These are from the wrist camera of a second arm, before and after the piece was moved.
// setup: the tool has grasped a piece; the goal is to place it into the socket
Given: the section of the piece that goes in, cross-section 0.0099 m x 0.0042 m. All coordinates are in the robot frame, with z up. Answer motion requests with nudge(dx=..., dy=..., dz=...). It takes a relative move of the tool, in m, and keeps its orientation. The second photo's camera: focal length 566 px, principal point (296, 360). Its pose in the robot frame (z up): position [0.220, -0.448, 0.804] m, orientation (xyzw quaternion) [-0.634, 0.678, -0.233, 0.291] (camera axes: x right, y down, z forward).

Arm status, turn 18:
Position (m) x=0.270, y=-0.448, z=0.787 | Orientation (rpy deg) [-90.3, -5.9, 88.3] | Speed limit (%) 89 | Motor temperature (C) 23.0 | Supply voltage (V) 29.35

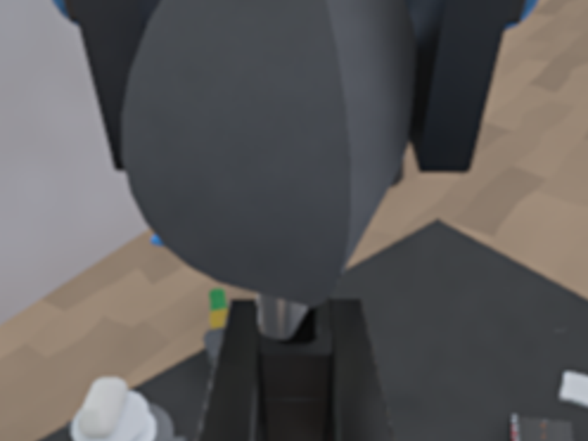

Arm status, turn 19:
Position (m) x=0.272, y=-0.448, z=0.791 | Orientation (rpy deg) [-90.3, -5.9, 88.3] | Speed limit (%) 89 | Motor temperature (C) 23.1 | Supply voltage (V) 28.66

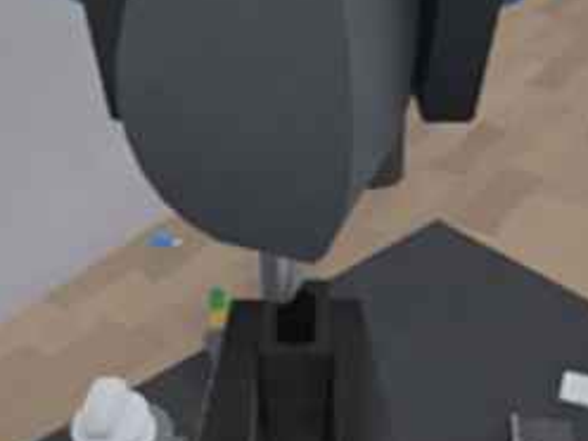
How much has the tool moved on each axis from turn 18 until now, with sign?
x=0.002, y=0.000, z=0.004

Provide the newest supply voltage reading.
28.66 V

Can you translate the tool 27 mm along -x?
nudge(dx=-0.027, dy=0.000, dz=0.000)

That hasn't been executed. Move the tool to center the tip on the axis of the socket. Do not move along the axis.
nudge(dx=0.002, dy=-0.001, dz=0.000)
